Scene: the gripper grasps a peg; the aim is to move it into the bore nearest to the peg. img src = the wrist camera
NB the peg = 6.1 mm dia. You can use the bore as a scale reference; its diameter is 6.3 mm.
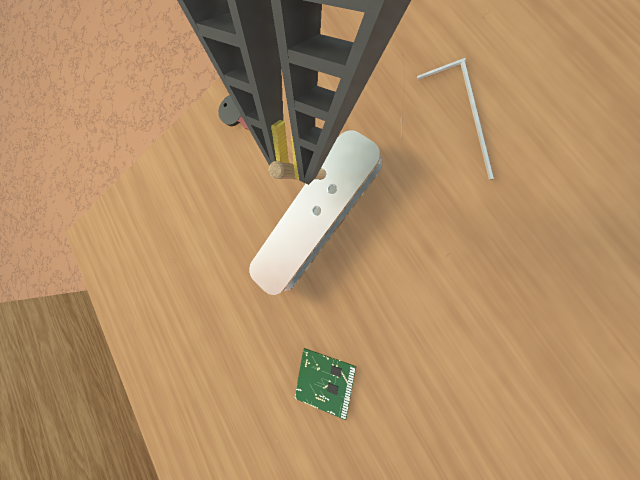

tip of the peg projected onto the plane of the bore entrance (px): [339, 188]
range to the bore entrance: 18.0 cm
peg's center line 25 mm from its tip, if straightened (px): [303, 159]
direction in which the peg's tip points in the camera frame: [0.32, -0.21, 0.92]
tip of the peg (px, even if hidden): [321, 174]

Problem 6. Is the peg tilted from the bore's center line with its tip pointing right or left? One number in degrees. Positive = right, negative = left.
+1

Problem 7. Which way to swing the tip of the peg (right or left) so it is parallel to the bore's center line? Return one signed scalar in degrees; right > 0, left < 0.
-1
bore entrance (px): [332, 188]

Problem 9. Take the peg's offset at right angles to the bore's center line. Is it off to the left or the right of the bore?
right

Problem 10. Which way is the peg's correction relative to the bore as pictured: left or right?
Left

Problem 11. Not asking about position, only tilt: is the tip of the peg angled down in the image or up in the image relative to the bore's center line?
up
